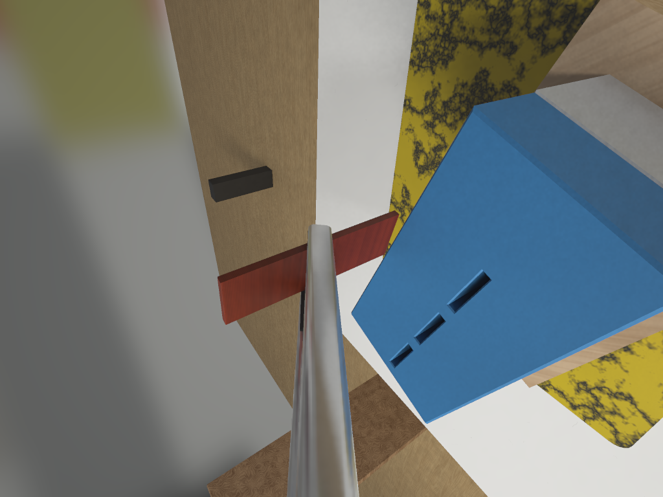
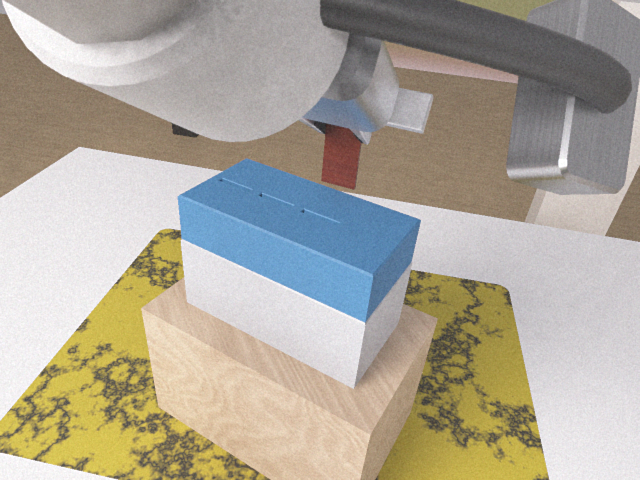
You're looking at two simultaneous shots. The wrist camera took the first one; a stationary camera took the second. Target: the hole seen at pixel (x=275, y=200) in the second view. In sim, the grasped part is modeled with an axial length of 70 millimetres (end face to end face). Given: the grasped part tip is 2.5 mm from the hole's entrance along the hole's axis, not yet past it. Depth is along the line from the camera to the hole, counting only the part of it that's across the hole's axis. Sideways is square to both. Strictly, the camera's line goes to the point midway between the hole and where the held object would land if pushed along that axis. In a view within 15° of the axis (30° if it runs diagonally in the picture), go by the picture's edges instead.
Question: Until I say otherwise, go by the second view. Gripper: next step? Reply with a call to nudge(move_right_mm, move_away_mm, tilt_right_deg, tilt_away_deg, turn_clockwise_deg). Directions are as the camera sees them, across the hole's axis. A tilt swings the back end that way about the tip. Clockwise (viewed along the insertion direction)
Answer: nudge(-37.9, -20.7, 0, 0, 8)
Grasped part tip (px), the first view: [389, 233]
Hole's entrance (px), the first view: [428, 329]
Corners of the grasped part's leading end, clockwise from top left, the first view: [395, 209], [399, 214], [384, 254], [380, 250]
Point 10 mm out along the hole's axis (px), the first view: [411, 340]
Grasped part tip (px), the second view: [338, 184]
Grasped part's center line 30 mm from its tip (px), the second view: [343, 140]
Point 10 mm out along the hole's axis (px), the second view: [276, 185]
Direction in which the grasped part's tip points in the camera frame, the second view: [-0.08, 0.82, 0.57]
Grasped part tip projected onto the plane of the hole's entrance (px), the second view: [337, 188]
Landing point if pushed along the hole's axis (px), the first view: [394, 231]
